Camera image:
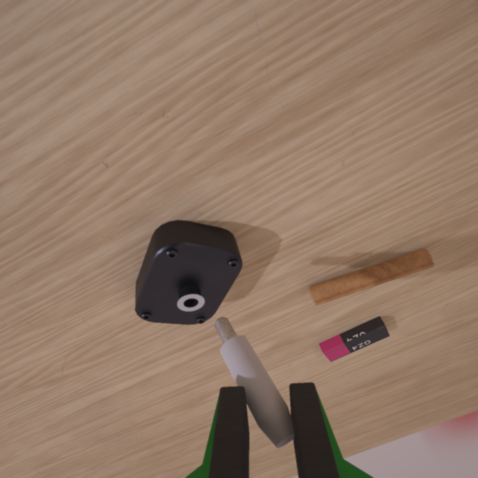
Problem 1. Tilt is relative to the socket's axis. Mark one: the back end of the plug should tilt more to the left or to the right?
left
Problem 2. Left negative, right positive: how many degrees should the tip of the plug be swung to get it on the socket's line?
15°
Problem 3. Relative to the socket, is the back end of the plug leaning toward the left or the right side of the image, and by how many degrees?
Toward the right side, 15 degrees
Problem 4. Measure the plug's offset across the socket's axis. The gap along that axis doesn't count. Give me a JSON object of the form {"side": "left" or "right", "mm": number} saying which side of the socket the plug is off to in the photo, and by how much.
{"side": "right", "mm": 9.6}
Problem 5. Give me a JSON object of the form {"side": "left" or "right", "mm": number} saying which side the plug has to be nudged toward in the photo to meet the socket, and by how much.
{"side": "left", "mm": 9.6}
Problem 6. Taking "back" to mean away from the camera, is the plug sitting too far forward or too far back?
too far forward
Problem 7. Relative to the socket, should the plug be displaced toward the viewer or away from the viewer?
Away from the viewer
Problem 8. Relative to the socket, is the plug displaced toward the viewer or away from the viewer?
Toward the viewer
